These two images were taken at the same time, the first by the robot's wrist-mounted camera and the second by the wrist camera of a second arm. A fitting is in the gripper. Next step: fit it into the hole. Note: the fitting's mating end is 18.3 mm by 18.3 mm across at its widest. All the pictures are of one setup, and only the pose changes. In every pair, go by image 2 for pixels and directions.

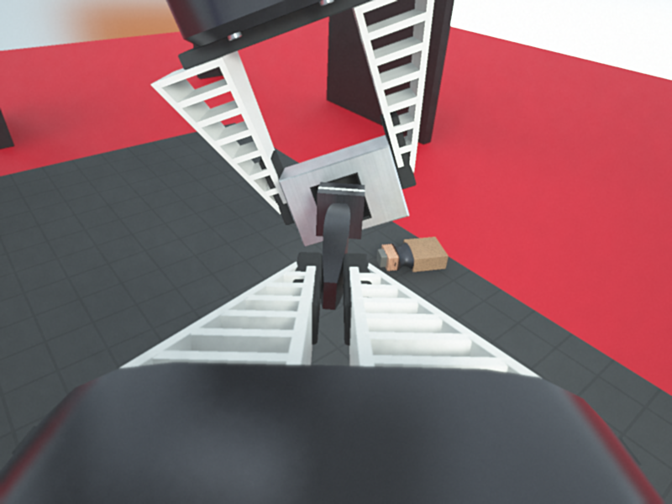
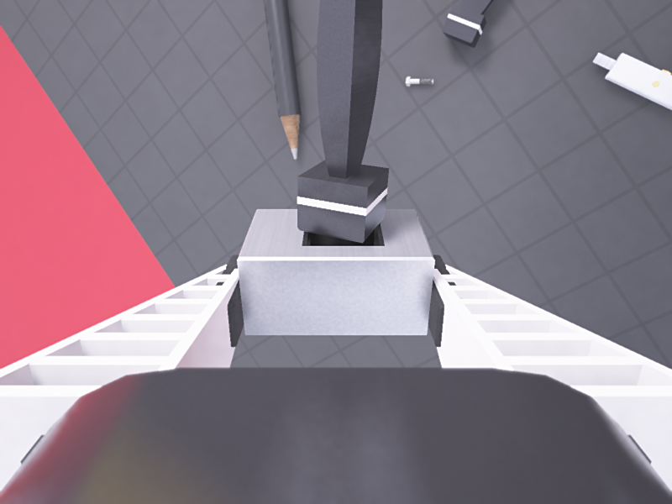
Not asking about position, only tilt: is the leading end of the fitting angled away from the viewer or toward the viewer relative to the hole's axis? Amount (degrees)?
2° toward
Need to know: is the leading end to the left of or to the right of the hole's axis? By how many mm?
0.0 mm
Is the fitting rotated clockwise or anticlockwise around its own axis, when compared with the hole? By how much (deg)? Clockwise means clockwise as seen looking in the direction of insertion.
22° clockwise
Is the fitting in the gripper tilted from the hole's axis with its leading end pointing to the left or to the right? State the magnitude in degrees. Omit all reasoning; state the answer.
2° left
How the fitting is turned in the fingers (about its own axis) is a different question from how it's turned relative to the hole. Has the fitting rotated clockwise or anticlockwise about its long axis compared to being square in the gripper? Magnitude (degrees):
2° clockwise
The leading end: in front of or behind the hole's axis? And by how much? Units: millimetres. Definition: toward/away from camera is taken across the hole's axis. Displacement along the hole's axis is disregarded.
0.0 mm
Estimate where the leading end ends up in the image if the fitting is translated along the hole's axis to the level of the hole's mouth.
(342, 228)

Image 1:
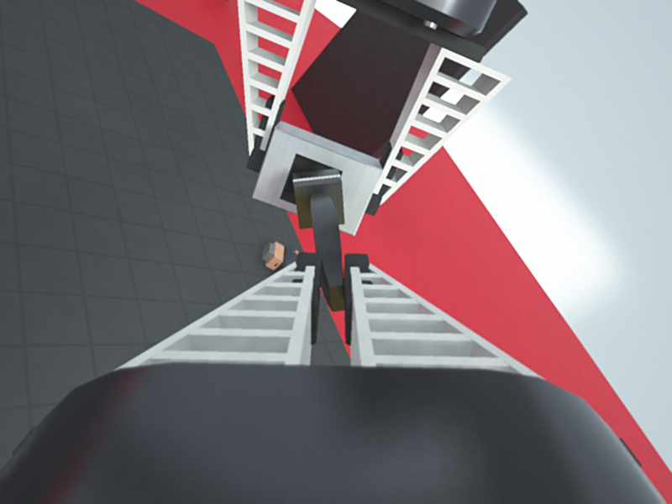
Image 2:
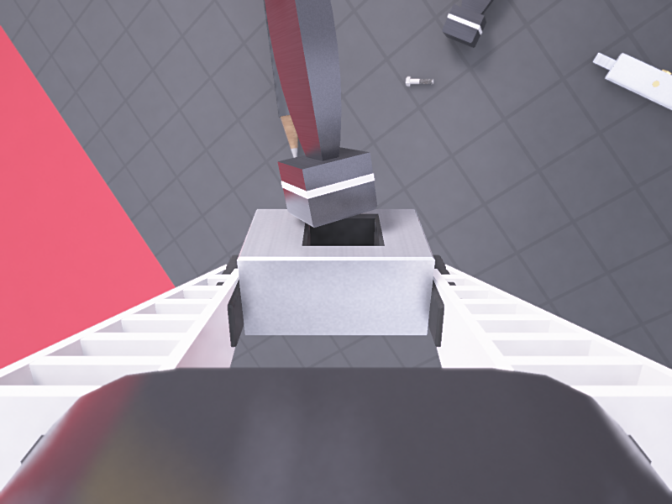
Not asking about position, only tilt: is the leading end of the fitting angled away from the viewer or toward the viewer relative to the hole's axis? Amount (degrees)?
6° toward
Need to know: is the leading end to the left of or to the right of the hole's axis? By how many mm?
3.1 mm left
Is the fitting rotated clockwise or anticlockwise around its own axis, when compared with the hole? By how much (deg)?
26° anticlockwise
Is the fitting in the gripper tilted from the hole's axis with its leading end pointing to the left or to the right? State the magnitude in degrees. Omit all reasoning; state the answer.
9° right
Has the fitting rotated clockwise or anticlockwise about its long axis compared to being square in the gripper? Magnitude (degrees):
5° anticlockwise
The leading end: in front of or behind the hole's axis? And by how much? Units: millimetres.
0.0 mm
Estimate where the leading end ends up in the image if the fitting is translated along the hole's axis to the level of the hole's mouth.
(331, 228)

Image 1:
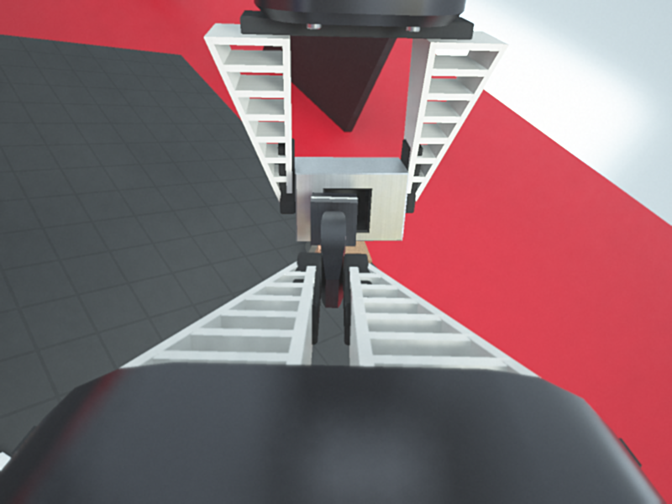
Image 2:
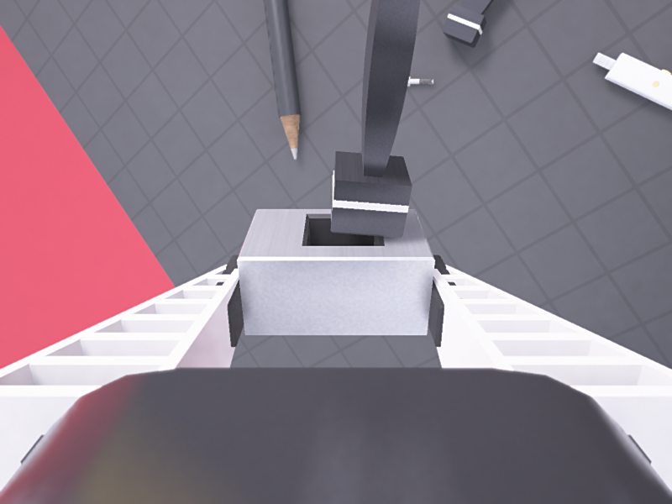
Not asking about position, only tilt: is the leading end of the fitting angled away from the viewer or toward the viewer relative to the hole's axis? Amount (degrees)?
6° away
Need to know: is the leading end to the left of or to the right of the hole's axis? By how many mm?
5.9 mm right
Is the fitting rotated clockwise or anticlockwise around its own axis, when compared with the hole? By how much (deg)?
0°
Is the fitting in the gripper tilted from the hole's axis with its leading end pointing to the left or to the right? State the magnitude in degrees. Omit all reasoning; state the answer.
5° left
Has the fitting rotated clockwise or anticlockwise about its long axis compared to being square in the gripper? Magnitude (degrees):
0°
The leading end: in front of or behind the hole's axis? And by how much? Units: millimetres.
0.2 mm in front
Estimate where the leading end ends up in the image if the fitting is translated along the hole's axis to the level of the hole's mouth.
(364, 229)

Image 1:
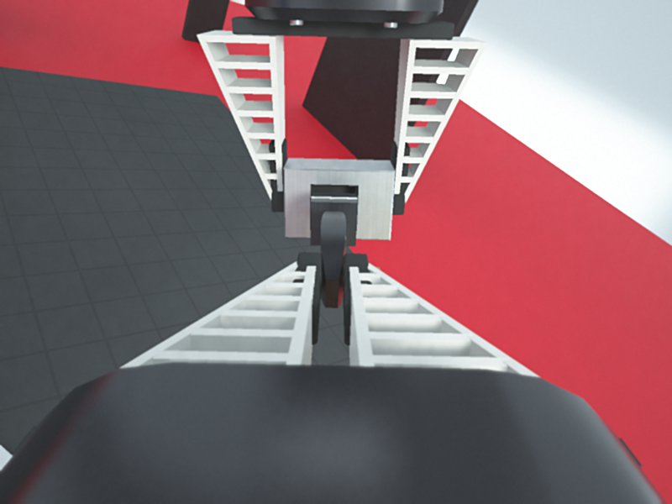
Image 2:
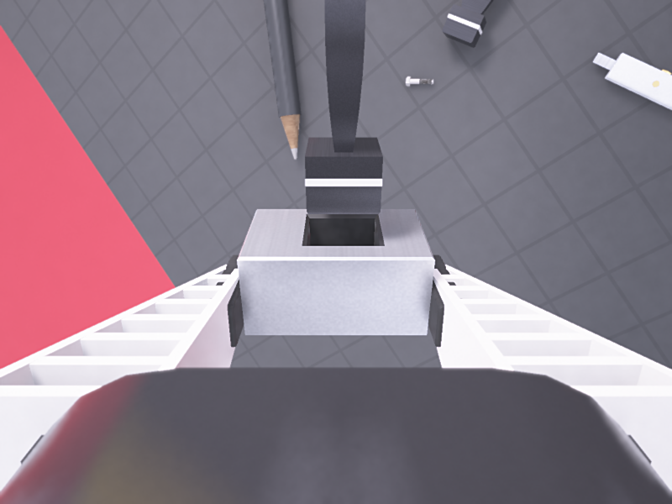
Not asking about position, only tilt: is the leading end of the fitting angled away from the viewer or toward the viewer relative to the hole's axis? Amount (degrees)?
0°
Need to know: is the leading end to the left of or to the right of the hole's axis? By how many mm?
0.0 mm
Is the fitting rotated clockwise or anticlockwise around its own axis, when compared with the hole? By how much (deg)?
0°
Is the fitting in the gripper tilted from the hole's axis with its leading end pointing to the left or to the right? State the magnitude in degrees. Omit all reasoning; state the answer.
0°
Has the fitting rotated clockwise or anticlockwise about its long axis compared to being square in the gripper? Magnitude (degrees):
0°
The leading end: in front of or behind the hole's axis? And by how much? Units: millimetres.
0.0 mm
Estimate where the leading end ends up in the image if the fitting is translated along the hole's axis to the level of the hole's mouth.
(342, 228)

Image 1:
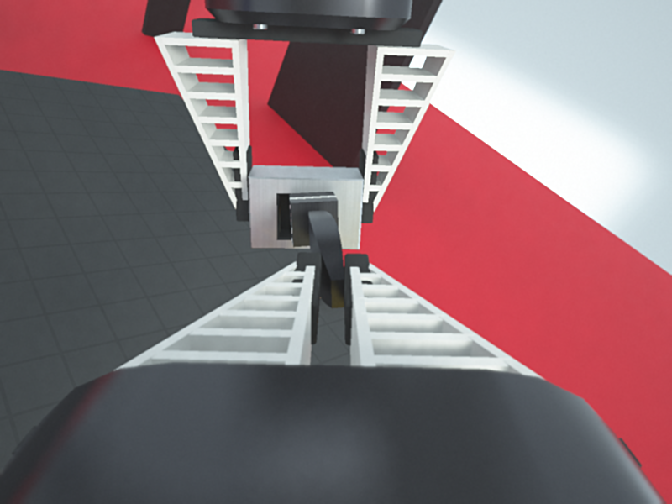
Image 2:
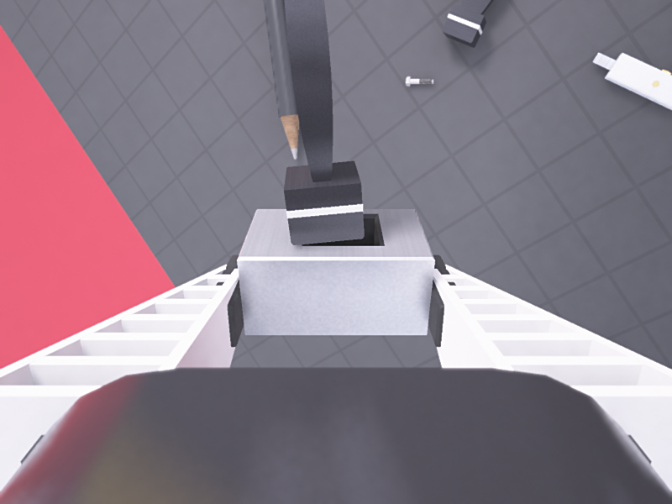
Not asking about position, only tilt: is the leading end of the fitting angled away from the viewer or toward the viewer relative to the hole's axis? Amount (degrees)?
0°
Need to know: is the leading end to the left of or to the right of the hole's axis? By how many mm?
4.3 mm left
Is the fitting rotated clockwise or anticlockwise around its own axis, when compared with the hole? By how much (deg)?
3° anticlockwise
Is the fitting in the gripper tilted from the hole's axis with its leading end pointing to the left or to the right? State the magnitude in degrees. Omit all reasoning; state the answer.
5° right
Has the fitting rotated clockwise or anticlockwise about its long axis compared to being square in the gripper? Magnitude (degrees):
2° anticlockwise
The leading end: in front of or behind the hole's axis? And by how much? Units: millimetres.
2.6 mm in front
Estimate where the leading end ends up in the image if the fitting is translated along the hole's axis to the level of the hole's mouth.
(326, 232)

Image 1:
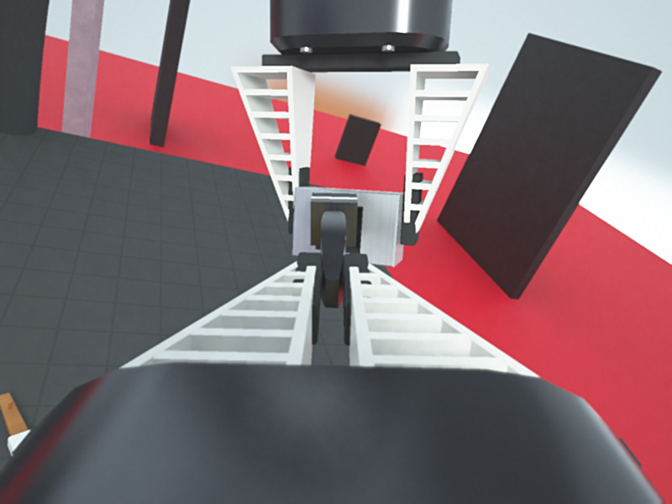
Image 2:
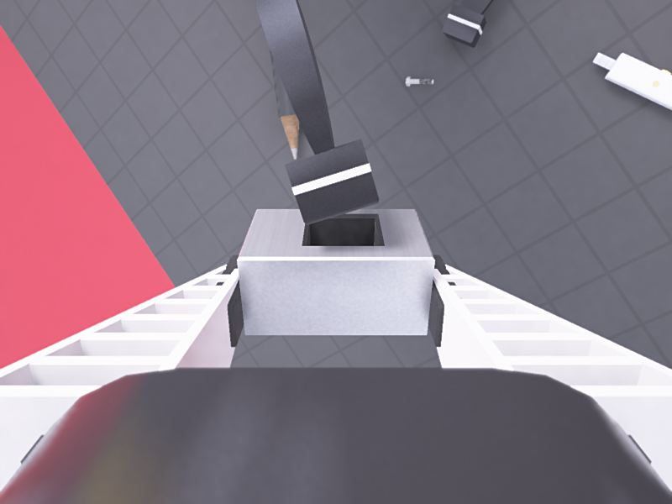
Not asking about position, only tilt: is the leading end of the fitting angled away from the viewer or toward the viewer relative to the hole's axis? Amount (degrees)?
13° toward
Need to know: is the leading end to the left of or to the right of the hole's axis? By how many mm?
0.1 mm right
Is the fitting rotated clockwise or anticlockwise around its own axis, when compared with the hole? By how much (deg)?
0°
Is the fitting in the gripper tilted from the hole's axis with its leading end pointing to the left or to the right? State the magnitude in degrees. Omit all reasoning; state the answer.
18° right
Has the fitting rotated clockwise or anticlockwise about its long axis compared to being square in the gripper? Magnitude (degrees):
0°
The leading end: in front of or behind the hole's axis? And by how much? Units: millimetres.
7.1 mm in front
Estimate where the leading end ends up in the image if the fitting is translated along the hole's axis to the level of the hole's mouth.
(342, 240)
